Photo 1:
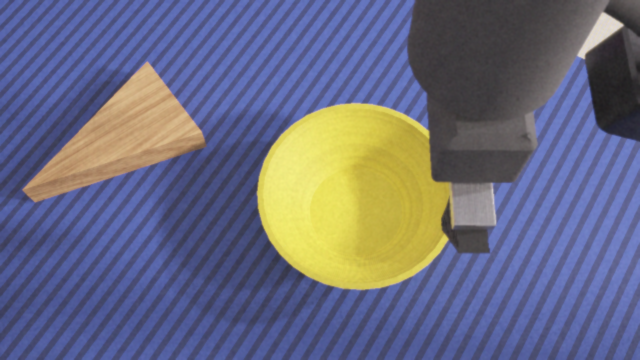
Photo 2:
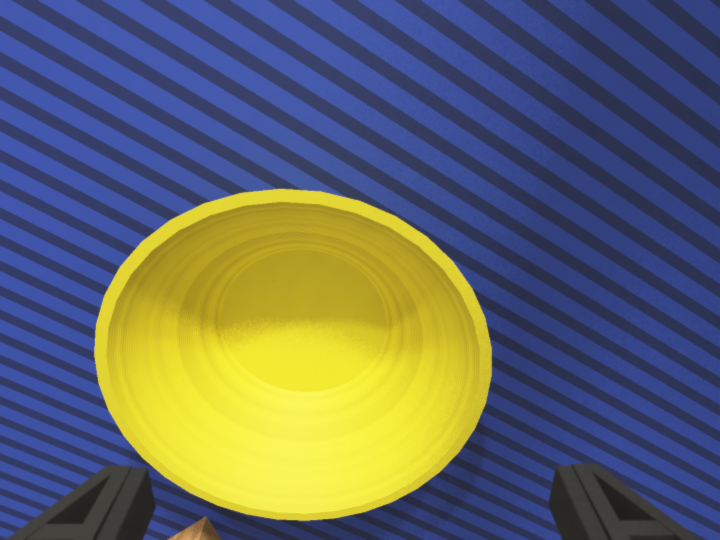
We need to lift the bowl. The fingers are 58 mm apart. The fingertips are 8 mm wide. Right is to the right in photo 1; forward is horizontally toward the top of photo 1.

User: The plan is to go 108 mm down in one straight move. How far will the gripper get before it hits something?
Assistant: About 82 mm
